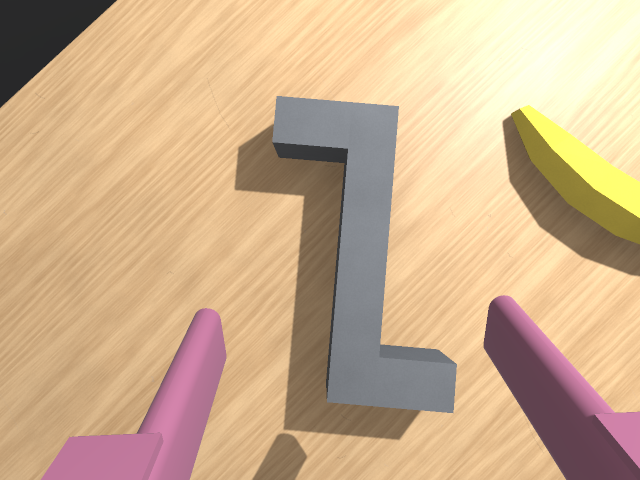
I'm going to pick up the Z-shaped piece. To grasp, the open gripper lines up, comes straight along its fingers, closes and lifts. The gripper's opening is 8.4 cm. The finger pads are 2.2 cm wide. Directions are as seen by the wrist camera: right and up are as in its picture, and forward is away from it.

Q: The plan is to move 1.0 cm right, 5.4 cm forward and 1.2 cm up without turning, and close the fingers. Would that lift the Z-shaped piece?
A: No

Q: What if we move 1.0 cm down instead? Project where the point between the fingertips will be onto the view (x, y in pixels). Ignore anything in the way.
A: (354, 363)

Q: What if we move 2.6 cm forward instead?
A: (348, 315)
